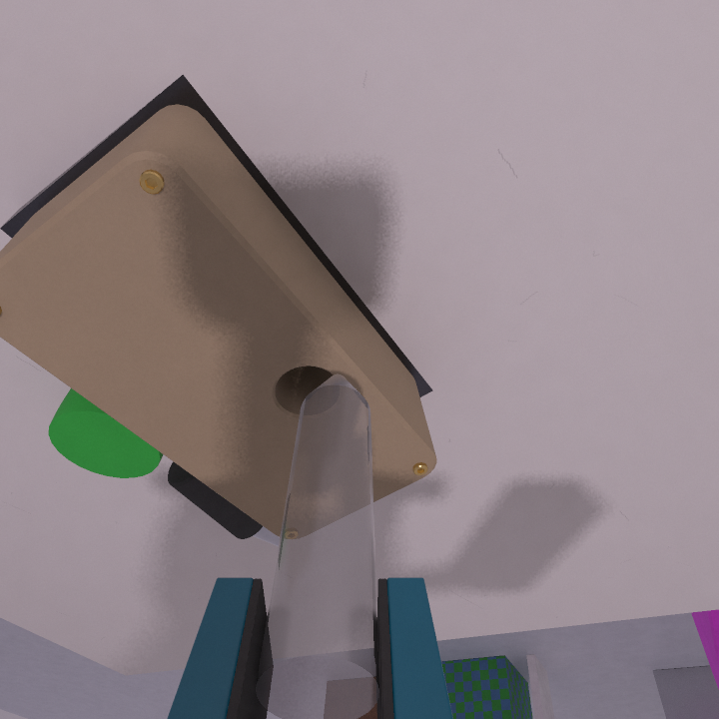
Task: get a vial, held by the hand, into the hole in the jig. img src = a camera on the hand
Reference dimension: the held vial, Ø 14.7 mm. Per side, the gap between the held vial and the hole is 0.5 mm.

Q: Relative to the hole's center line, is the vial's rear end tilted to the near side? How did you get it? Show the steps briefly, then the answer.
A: Leading end at (337, 381)
50 mm back along its center line: (326, 558)
If it were straight, that would be at (358, 584)
The difference has a component of 24.9 px to the near side
At about 3.65 px/mm, that's 24.9 / 3.65 = 6.8 mm
Its rear end leans asin(6.8 / 50) = 8° that way, so its leading end points to the far side
Answer: Yes

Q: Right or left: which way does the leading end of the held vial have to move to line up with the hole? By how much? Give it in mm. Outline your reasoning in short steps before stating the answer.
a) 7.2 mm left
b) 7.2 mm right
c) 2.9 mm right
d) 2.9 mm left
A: Leading end at (337, 381), hole at (307, 393)
Gap along the axis ≈ 3.8 mm
Pushed straight in, it lands at (336, 370)
Its miss has a component of 30.4 px right
Scale that way ≈ 4.25 px/mm
Offset = 30.4 / 4.25 = 7.2 mm
Answer: a

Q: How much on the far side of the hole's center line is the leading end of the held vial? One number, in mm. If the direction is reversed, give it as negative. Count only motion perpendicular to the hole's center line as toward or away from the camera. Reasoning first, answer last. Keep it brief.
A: Leading end at (337, 381), hole at (307, 393)
Gap along the axis ≈ 3.8 mm
Pushed straight in, it lands at (336, 370)
Its miss has a component of 20.5 px to the near side
Scale that way ≈ 3.26 px/mm
Offset = 20.5 / 3.26 = 6.3 mm
Answer: -6.3
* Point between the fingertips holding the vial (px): (322, 624)
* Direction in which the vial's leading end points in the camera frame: [0.00, -0.50, 0.87]
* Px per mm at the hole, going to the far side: 3.2
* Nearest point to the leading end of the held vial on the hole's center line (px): (308, 403)
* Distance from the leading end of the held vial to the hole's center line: 9.5 mm
